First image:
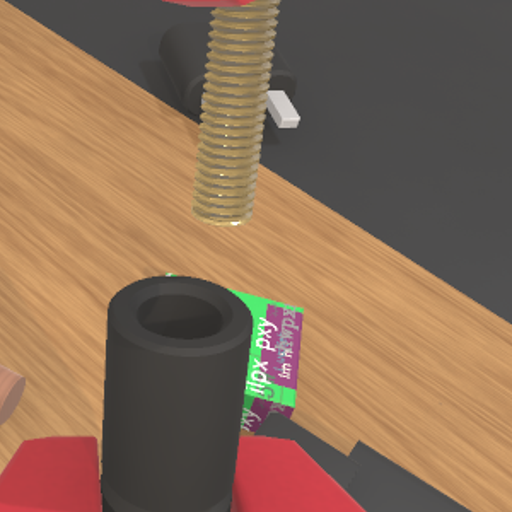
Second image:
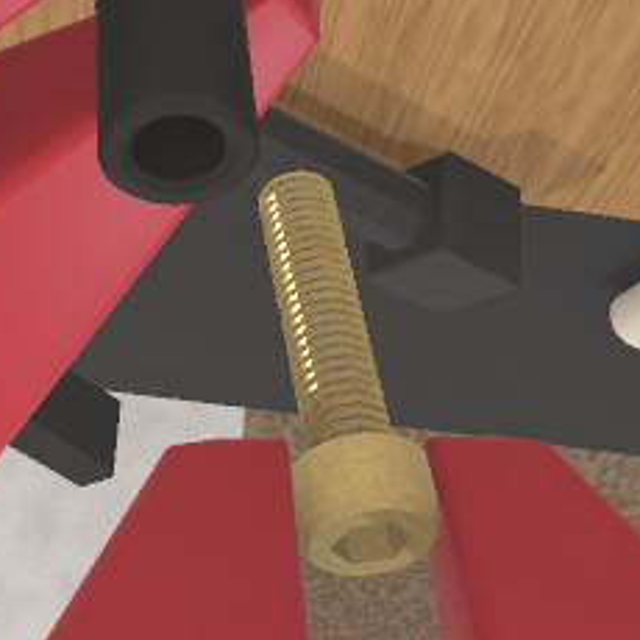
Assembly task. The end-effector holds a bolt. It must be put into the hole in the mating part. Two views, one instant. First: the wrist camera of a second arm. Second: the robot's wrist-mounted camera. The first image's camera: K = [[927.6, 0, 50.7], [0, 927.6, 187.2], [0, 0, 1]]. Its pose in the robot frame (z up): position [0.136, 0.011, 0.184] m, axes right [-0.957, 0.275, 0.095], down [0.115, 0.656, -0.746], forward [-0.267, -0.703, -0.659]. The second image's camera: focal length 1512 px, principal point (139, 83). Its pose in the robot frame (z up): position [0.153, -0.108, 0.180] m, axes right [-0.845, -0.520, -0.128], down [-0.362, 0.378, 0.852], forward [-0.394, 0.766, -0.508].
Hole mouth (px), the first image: (180, 309)
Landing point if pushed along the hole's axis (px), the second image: (287, 140)
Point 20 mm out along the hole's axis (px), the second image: (195, 412)
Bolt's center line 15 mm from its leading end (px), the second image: (338, 391)
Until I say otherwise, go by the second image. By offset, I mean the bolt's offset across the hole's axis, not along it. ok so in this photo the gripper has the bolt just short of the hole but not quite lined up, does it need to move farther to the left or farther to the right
farther to the left
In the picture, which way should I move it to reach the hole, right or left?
left
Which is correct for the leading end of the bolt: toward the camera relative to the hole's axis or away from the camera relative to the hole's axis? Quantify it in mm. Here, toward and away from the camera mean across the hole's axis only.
0.5 mm toward
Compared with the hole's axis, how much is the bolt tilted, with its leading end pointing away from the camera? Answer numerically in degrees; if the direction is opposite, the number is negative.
0.5
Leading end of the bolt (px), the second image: (294, 195)
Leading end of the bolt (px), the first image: (221, 215)
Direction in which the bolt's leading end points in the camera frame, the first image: [-0.04, 0.93, 0.37]
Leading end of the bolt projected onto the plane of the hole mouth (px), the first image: (215, 268)
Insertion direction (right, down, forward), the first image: [-0.01, 0.90, 0.43]
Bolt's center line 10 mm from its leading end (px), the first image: (235, 94)
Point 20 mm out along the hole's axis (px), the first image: (201, 54)
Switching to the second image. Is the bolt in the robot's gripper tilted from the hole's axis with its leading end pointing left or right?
Left
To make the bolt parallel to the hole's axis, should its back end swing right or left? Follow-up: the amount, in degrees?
3.7 degrees left
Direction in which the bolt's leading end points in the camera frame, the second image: [-0.09, -0.69, 0.72]
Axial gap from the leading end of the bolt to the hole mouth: 4.9 mm
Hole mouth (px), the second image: (179, 155)
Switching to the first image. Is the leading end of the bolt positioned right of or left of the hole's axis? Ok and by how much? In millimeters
2.5 mm right
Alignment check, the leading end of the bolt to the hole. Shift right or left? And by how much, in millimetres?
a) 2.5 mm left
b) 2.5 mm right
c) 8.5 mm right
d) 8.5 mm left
a
